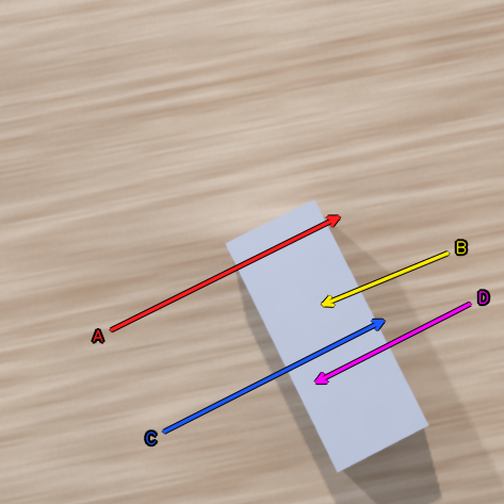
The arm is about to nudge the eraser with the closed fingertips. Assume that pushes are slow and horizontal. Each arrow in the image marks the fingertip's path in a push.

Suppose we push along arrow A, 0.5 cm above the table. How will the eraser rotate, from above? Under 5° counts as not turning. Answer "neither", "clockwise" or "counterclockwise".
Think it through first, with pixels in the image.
The push goes from [111, 329] to [337, 217].
In the image, it goes mostly right.
The center of mass is at [325, 333].
The push's line passes above the center of mass.
Pushing right, above the center of mass, turns it clockwise.
Answer: clockwise
